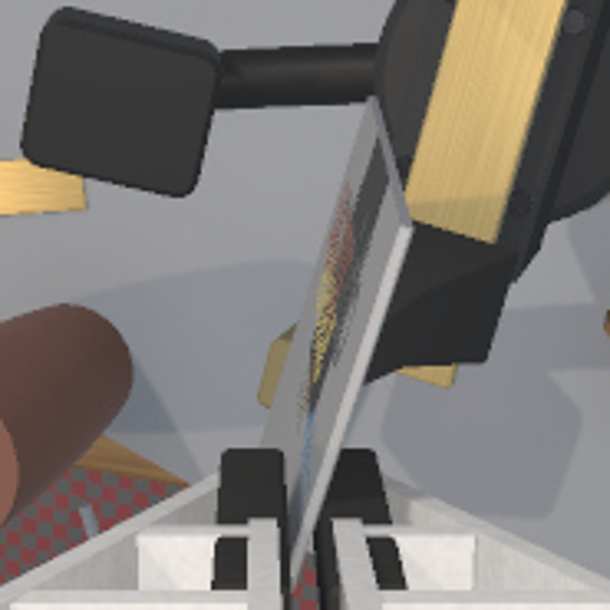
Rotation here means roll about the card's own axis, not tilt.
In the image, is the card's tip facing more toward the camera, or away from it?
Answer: away
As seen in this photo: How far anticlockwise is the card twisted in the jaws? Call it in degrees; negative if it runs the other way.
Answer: -17
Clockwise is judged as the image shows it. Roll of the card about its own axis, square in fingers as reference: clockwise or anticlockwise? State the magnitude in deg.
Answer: 17 deg clockwise
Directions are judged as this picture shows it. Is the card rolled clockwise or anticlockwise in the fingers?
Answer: clockwise
